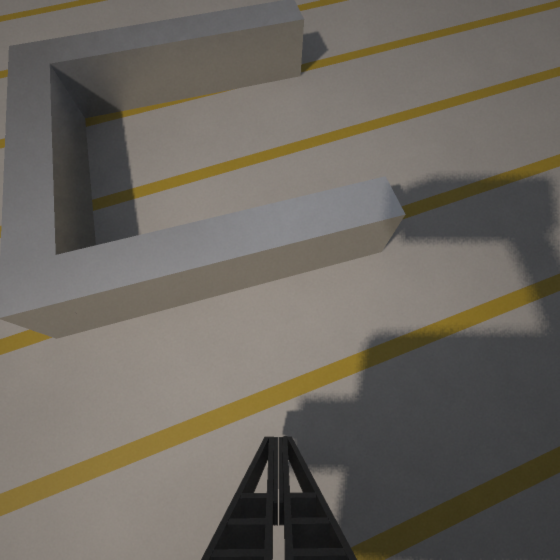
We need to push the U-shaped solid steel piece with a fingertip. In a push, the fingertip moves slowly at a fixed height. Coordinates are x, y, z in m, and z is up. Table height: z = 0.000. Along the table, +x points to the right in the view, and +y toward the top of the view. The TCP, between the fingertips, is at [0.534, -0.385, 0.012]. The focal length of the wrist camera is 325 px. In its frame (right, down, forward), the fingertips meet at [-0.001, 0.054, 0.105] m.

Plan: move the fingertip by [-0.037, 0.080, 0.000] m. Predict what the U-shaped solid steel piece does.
It slides along with almost no turn.

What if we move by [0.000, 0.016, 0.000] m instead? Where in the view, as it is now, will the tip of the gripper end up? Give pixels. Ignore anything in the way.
[278, 392]
